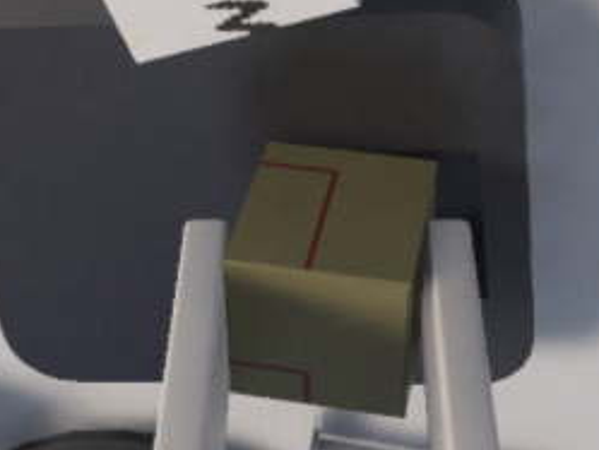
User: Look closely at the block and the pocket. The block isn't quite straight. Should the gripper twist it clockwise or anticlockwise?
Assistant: anticlockwise
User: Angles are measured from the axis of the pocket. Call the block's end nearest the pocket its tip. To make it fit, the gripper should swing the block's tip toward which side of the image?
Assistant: Left
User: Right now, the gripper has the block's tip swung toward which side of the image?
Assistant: Right
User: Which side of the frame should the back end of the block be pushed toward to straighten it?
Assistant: Right
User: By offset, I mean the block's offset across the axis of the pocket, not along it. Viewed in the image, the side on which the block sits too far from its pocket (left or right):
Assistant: Left
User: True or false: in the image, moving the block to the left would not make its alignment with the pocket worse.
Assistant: False
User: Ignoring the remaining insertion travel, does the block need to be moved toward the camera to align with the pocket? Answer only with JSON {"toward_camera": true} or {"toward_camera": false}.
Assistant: {"toward_camera": false}
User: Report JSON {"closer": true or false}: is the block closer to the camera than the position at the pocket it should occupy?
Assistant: {"closer": true}
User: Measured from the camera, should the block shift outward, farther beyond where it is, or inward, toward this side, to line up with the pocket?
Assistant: Outward
